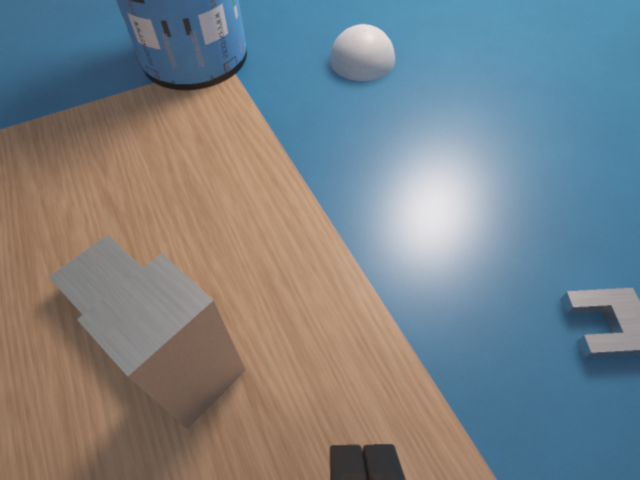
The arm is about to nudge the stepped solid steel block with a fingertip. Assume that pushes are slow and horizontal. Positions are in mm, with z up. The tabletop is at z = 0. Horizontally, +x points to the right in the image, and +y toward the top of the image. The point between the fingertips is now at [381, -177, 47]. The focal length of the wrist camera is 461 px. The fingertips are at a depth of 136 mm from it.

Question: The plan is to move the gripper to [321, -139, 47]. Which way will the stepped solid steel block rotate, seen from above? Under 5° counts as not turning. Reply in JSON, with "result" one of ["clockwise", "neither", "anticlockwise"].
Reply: {"result": "neither"}

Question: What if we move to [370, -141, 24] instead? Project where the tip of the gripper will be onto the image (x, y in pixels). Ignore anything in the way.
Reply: [324, 364]

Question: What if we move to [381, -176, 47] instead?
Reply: [362, 454]
